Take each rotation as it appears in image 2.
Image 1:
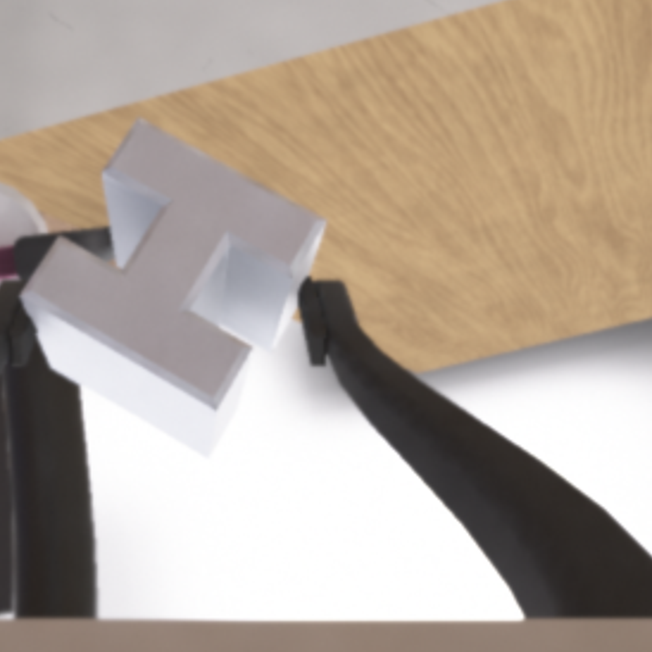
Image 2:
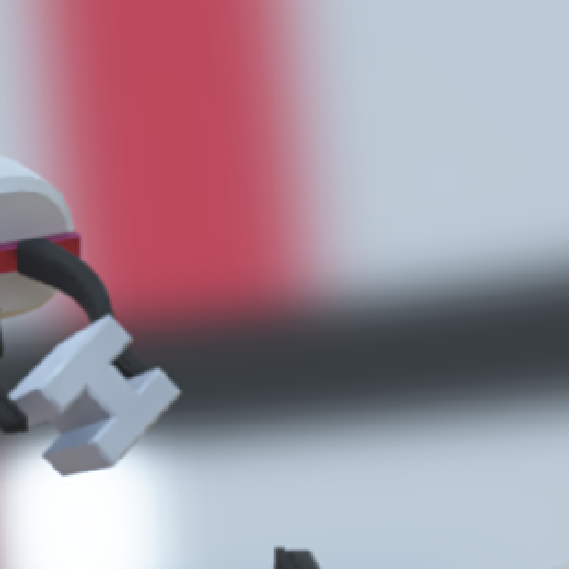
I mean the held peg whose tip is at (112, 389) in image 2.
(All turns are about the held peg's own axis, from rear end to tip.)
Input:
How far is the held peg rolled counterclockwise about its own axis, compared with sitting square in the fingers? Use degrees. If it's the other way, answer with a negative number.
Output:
30.2
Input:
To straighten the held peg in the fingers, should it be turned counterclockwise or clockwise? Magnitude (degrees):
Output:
Clockwise, 30.2°
